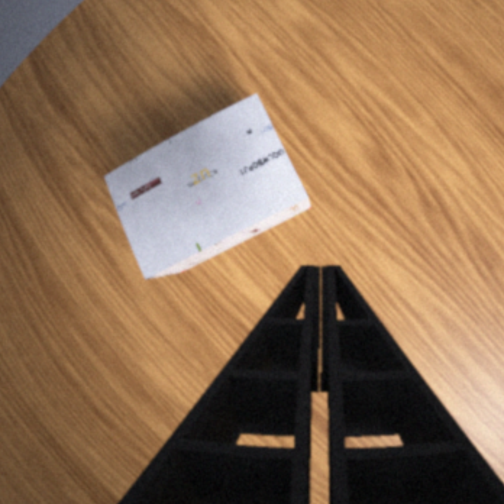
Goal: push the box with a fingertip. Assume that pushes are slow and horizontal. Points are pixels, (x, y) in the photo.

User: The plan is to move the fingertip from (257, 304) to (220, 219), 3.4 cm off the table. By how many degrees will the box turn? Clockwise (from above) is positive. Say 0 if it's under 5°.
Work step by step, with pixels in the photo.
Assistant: In the photo, it goes mostly up.
The center of mass is at (213, 192). Projected to the push's height, it's at (209, 191).
The push's line passes through the center of mass.
Pushing up, through the center of mass, slides it with almost no turn.
Answer: 0
